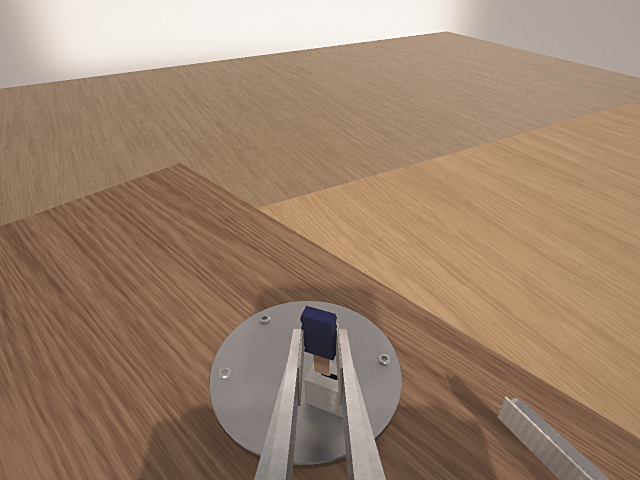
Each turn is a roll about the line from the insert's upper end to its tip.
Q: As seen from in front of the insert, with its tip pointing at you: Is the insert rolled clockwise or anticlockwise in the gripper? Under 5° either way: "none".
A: Anticlockwise
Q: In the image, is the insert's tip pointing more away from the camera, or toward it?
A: Away
